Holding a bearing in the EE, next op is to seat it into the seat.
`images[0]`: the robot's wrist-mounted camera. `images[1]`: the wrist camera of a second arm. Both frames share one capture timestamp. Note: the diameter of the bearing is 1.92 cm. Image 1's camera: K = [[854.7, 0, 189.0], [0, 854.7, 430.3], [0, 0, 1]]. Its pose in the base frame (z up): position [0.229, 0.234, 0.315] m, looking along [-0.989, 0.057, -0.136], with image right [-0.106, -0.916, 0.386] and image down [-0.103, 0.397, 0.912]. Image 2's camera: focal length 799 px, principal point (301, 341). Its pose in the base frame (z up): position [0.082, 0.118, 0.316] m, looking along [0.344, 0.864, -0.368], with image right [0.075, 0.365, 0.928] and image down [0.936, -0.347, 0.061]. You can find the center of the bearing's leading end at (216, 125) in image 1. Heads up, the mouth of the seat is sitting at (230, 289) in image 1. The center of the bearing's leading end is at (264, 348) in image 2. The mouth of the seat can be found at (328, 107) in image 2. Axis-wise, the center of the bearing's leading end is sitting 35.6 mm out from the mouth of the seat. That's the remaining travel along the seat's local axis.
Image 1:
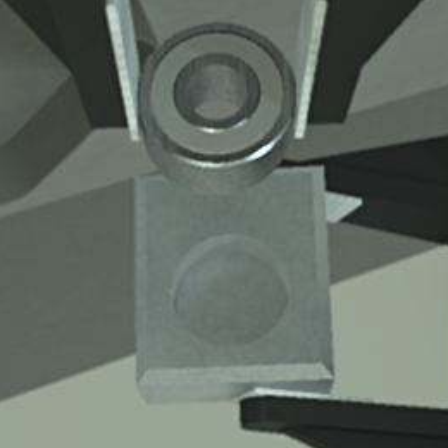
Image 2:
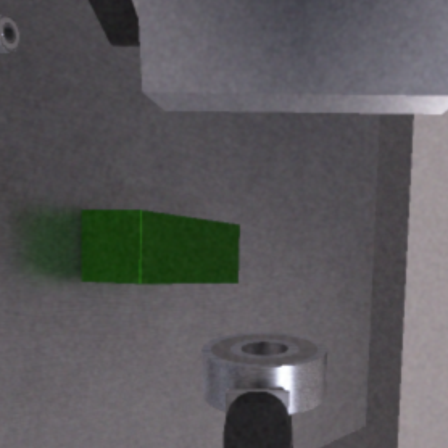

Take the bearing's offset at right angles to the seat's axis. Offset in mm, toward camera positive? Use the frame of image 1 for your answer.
-9 mm
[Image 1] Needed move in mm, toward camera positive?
9 mm
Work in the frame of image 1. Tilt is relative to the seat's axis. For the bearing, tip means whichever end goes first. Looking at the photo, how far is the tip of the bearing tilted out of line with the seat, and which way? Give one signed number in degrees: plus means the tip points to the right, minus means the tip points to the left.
-2.8°
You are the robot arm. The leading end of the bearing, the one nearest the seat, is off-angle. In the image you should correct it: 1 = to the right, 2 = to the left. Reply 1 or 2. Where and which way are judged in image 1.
1
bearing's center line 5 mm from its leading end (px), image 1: (216, 103)
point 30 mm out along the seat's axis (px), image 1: (222, 210)
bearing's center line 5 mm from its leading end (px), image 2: (264, 379)
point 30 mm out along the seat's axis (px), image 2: (324, 314)
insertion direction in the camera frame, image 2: [0.01, -0.95, -0.32]
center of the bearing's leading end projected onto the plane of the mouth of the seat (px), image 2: (263, 106)
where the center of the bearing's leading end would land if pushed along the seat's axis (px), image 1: (227, 239)
